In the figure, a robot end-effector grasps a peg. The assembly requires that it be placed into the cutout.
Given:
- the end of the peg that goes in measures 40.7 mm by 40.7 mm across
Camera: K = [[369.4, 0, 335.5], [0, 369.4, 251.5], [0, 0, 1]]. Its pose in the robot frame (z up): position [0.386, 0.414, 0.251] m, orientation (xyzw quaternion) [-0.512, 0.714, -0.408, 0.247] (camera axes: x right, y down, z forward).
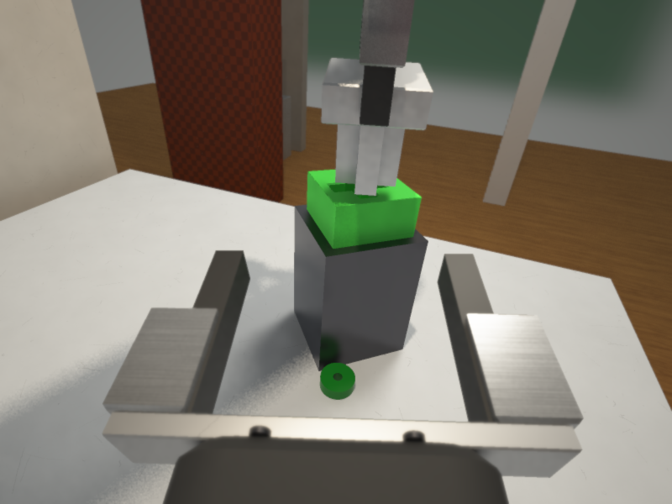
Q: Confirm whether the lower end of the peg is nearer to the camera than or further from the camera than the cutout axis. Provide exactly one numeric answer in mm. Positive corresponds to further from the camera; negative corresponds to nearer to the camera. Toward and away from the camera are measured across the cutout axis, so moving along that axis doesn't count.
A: -9
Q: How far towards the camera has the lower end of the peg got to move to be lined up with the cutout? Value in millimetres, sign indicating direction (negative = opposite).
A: -9
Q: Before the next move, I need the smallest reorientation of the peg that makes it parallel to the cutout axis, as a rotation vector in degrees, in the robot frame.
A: [4, 6, 0]
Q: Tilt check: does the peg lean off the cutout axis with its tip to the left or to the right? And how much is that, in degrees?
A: 0.7° right
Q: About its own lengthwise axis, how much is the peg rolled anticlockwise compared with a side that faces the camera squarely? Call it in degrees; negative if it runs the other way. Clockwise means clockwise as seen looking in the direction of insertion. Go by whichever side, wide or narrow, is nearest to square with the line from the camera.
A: +2.8
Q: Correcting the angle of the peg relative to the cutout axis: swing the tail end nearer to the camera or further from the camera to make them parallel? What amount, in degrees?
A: 6.7° further
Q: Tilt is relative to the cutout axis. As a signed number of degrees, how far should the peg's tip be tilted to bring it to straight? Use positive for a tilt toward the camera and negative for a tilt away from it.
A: +6.7°
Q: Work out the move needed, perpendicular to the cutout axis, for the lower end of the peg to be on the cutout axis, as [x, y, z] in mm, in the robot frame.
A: [10.3, 0.1, 0.0]
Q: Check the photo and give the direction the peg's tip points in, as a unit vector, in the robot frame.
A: [0.10, -0.06, -0.99]
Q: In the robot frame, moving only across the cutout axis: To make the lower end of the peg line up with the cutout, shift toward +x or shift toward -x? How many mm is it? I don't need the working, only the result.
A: 10 mm +x
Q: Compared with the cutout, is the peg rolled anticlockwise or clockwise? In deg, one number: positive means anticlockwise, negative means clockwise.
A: -23.9
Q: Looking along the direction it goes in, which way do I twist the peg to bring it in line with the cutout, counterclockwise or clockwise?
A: Twist it 23.9° counterclockwise.
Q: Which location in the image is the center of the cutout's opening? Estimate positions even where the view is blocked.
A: (357, 185)
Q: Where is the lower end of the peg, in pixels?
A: (365, 179)
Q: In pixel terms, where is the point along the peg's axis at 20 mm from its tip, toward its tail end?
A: (368, 152)
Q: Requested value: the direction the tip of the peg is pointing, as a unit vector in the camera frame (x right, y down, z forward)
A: [-0.04, 0.77, 0.64]
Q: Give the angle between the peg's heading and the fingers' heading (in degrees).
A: 7.0
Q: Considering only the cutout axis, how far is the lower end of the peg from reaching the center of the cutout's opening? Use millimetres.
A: 9 mm
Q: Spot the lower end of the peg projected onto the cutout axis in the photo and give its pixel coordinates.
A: (359, 174)
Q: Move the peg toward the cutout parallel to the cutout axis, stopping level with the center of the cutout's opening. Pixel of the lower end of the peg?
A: (363, 191)
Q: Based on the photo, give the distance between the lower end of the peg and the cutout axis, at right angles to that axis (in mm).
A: 10
